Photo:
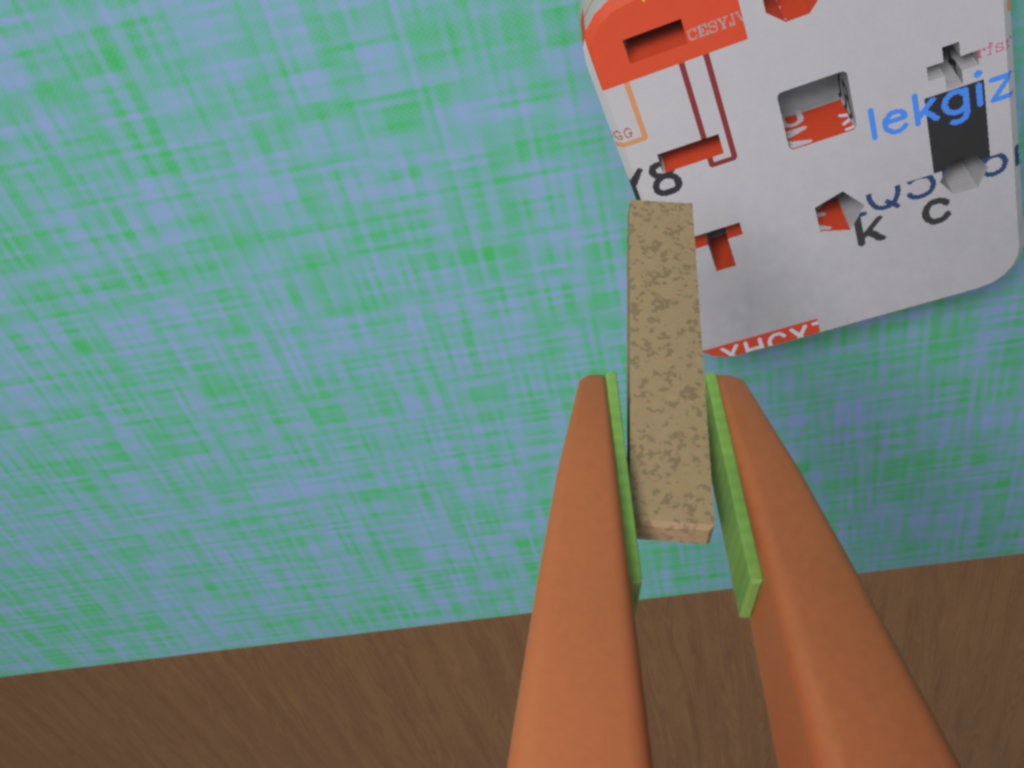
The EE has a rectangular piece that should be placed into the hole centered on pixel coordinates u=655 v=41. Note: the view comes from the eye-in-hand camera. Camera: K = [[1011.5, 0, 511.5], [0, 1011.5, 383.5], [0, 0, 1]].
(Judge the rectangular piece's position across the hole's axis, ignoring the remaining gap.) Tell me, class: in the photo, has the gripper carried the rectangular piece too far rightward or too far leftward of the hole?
It has carried it too far leftward.
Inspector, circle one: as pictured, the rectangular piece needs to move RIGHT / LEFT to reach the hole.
Right
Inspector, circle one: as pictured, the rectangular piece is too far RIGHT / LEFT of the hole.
Left
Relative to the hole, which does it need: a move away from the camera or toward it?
toward
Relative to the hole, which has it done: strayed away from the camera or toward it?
away
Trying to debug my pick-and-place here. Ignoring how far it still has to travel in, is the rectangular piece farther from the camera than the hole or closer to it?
Farther
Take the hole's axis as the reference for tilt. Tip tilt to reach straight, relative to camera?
2° away from the camera.
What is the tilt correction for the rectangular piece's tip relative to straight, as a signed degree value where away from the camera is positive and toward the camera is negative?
+2°
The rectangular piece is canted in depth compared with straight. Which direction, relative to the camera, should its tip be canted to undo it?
Away from the camera
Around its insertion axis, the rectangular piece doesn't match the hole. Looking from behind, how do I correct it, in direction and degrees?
Counter-clockwise by 23°
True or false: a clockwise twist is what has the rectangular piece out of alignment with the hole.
True
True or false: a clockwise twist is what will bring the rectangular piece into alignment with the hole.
False
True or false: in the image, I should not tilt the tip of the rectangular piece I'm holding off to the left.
False
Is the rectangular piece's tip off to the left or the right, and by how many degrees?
The right, 5°
